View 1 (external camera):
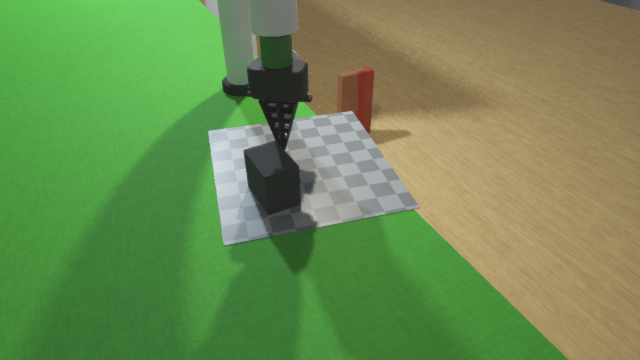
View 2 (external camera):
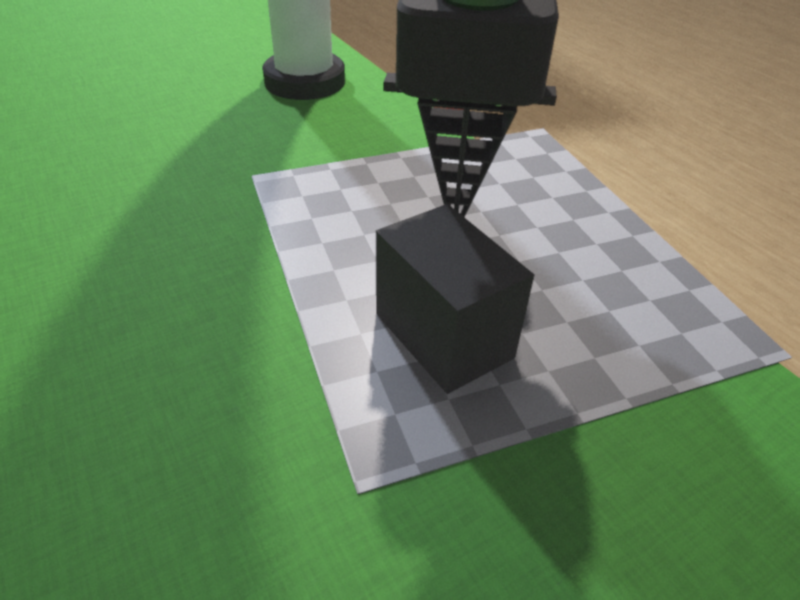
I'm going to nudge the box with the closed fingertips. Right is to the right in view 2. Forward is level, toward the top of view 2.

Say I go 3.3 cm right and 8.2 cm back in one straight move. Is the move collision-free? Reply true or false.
false
